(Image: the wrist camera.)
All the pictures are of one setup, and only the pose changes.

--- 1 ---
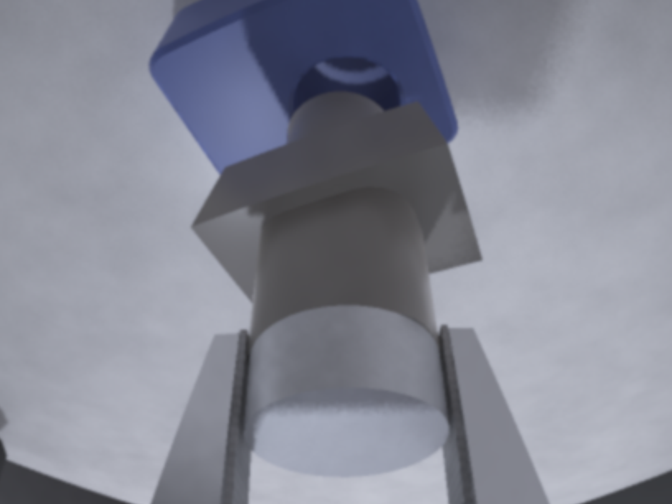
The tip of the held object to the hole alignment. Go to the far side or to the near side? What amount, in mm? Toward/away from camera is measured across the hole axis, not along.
Near side, 3.0 mm
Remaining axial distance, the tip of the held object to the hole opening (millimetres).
7.1 mm

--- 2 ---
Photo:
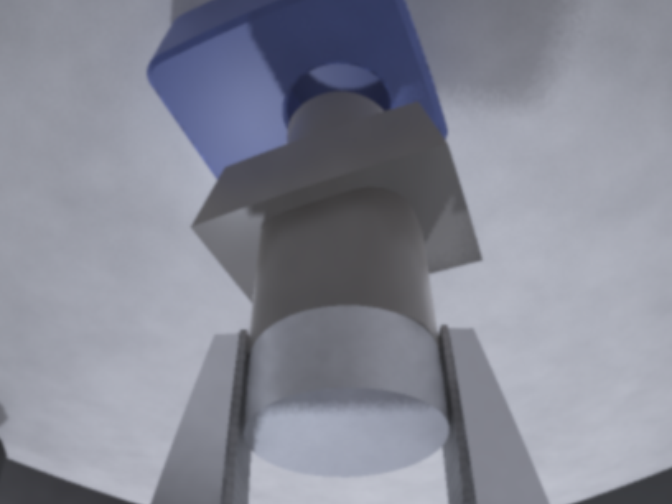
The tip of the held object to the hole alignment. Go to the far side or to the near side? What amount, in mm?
0.0 mm
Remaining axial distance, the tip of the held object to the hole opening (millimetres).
9.7 mm

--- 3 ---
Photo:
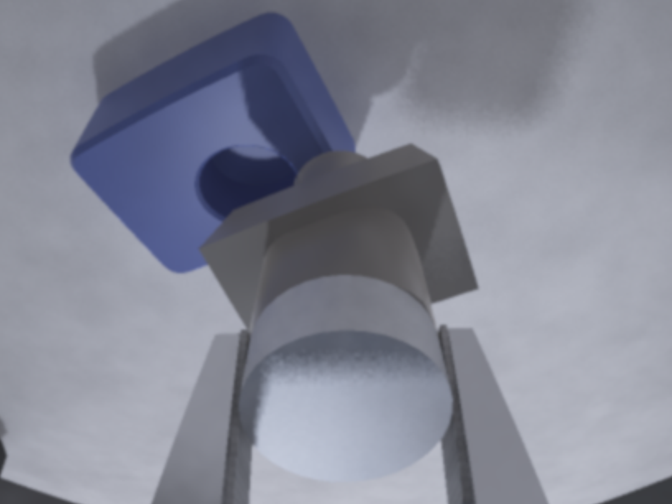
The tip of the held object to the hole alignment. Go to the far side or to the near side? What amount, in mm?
Far side, 2.9 mm
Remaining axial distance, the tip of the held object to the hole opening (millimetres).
3.4 mm

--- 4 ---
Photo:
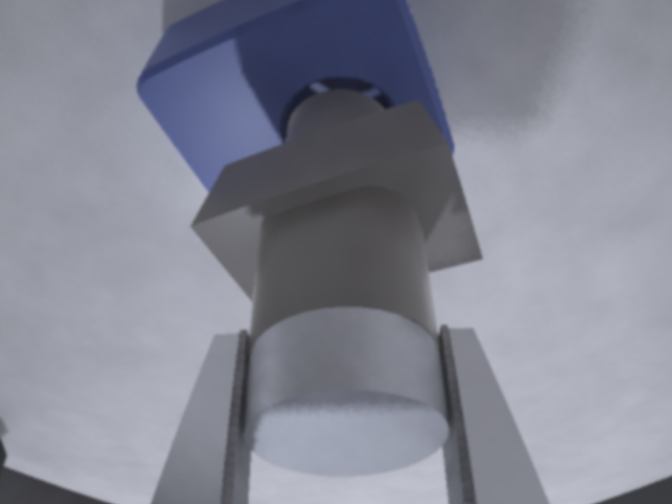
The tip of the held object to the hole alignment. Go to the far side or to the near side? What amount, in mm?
Near side, 0.3 mm
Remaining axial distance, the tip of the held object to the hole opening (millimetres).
0.9 mm

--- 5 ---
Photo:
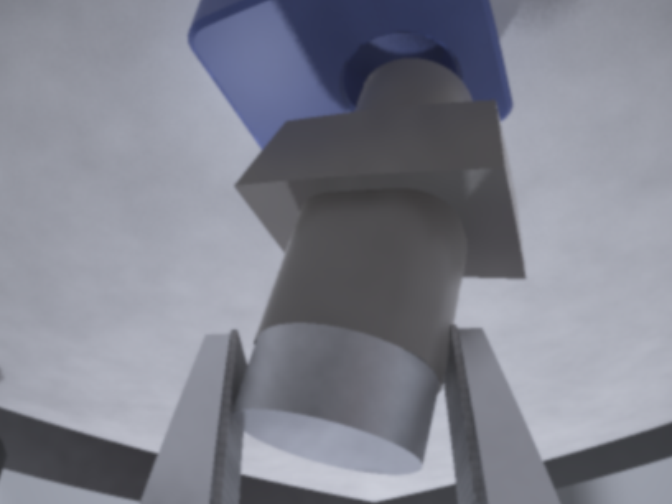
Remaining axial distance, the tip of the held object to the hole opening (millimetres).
7.0 mm

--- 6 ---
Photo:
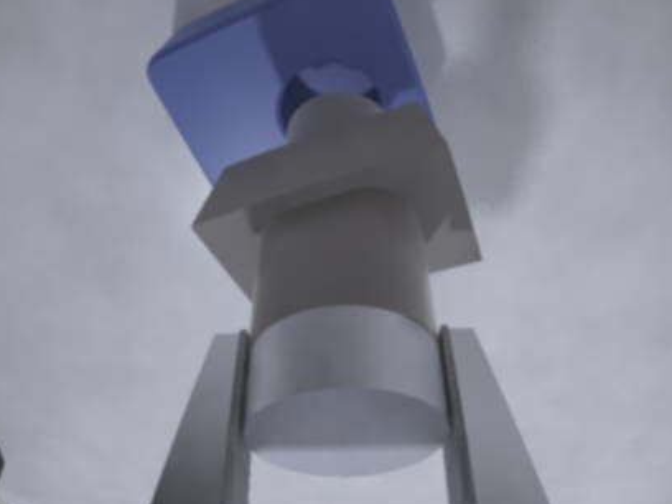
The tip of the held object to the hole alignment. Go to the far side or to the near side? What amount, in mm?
Near side, 0.1 mm
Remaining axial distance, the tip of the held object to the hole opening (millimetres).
12.9 mm

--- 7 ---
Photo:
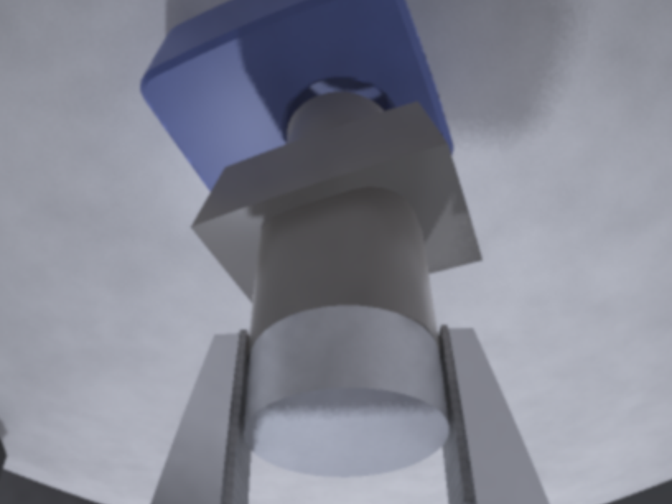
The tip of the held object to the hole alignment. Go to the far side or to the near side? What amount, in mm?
0.0 mm
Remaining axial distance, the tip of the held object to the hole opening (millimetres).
2.4 mm

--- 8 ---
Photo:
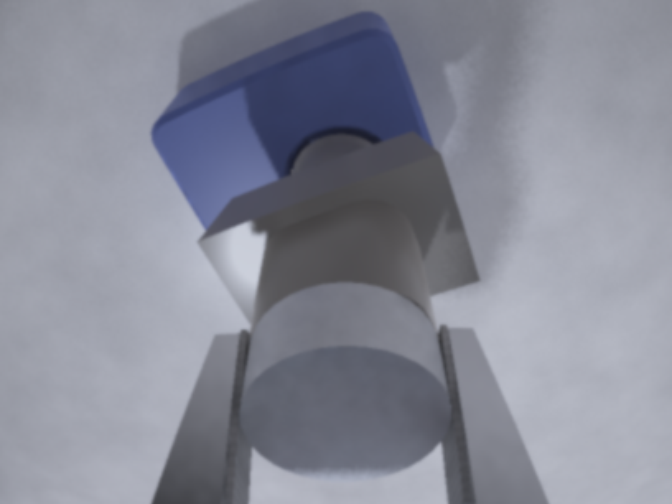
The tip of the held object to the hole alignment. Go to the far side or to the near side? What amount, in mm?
0.0 mm
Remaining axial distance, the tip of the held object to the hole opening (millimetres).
0.2 mm
